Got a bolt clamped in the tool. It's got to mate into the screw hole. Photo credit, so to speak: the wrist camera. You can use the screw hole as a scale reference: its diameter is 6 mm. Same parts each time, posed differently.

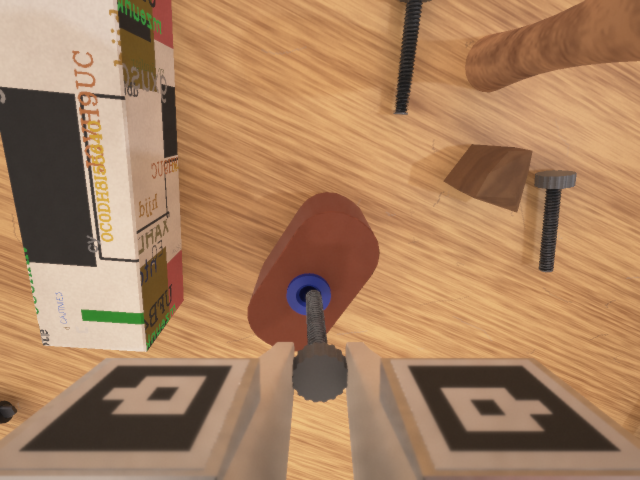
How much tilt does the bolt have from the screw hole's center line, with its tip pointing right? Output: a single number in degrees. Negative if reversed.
-2

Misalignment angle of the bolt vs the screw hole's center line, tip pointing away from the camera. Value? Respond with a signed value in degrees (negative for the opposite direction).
+1

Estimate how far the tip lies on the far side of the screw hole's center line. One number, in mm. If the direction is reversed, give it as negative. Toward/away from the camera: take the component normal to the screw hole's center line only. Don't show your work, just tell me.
0.0
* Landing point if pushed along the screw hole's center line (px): (313, 296)
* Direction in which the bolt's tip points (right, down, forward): [-0.05, -0.31, 0.95]

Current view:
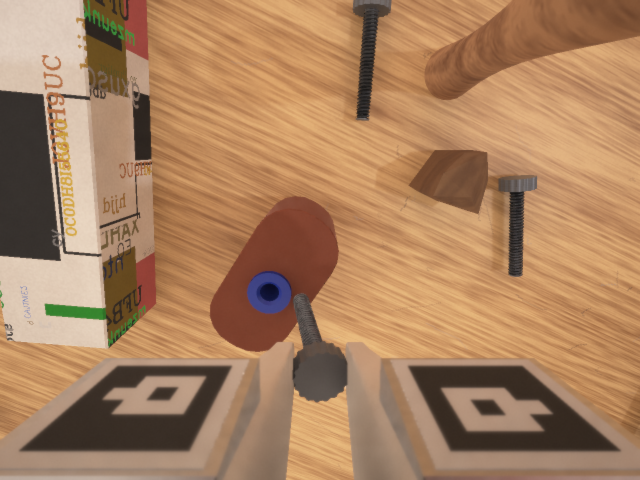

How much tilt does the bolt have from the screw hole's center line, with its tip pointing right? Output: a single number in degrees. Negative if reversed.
-10
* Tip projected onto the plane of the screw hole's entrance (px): (301, 297)
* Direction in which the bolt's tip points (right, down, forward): [-0.17, -0.27, 0.95]

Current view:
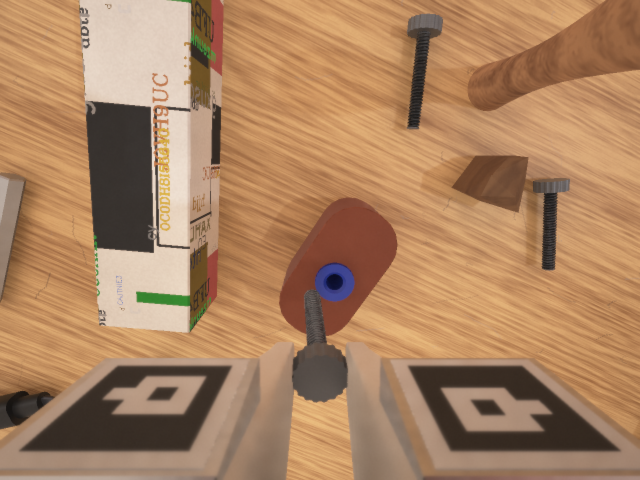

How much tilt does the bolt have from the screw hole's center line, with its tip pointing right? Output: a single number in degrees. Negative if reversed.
-4

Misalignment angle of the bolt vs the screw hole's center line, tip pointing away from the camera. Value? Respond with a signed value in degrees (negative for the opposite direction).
-5

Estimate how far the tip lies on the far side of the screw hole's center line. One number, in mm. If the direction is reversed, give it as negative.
-1.3
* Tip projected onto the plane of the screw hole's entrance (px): (313, 280)
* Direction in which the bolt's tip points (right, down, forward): [-0.07, -0.31, 0.95]

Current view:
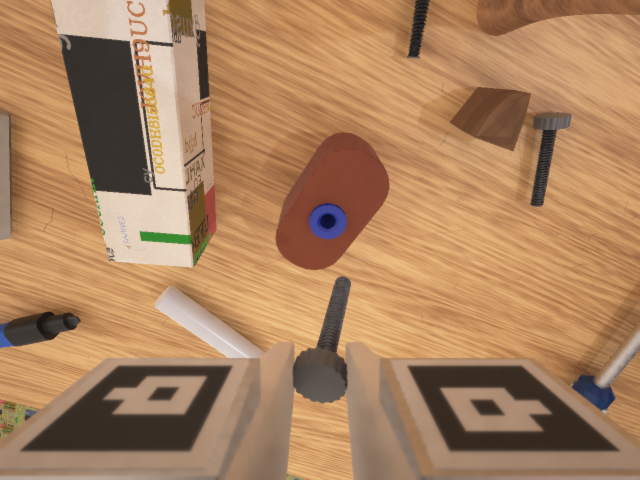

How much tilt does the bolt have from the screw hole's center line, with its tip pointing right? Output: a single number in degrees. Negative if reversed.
+12

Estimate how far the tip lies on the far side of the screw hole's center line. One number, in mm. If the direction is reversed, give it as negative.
+6.8
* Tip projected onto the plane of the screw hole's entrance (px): (338, 238)
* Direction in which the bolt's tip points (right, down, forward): [0.20, -0.46, 0.86]

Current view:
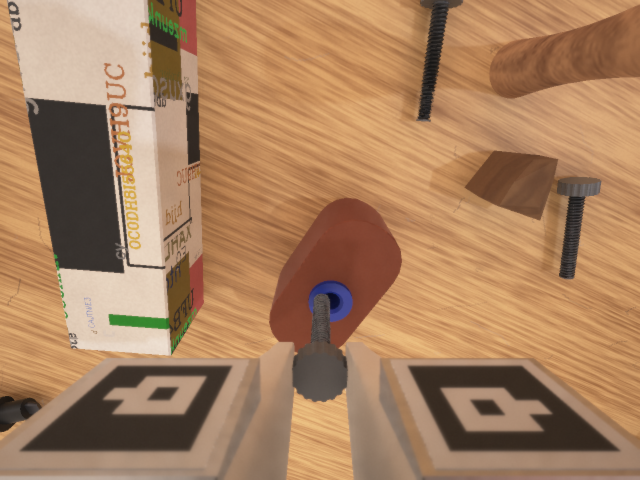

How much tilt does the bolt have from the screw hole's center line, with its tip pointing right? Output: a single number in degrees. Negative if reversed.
+1

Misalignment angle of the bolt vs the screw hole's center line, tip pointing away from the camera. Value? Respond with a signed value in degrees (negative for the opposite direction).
+5

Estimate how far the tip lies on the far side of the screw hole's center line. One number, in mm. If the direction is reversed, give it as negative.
-1.1
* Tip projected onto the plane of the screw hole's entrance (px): (321, 299)
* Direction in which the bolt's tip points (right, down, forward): [0.02, -0.26, 0.96]

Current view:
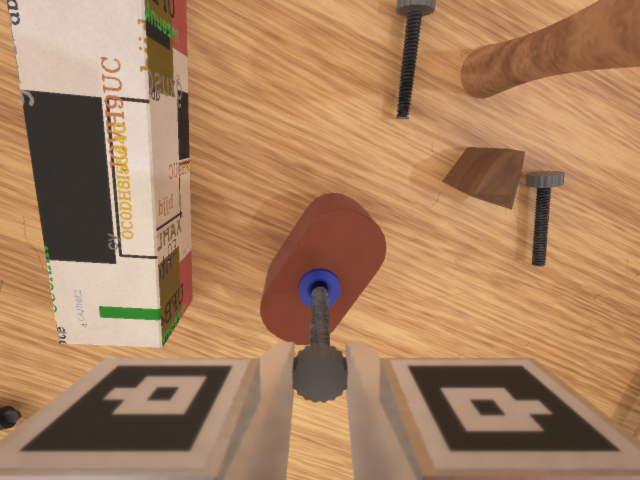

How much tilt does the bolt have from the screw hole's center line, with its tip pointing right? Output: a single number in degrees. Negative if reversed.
+4

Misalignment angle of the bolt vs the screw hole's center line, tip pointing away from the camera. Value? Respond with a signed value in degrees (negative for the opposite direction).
-2

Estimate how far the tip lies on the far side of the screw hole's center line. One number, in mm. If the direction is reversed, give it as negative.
-1.5
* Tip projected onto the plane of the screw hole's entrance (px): (319, 286)
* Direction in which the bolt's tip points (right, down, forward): [0.00, -0.34, 0.94]
